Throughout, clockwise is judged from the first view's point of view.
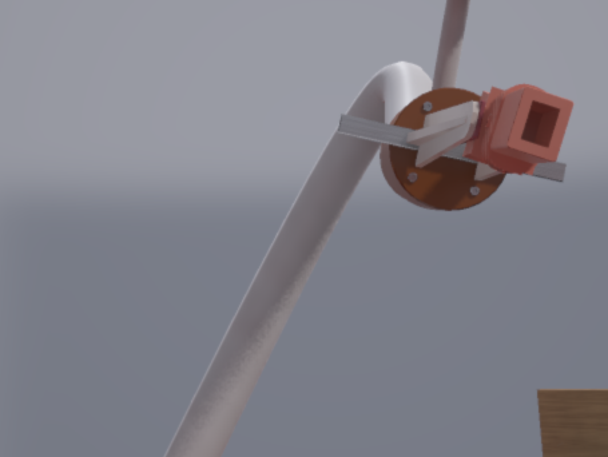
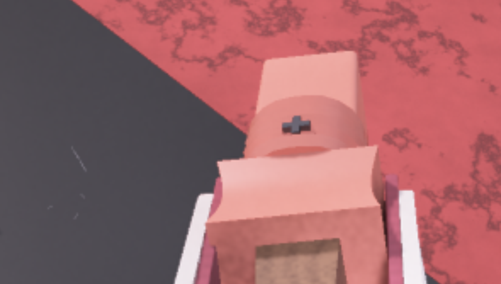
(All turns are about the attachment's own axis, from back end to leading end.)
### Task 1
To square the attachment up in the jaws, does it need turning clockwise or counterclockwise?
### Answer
Counterclockwise

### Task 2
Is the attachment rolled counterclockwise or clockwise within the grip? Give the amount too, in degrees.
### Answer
Clockwise, 5°
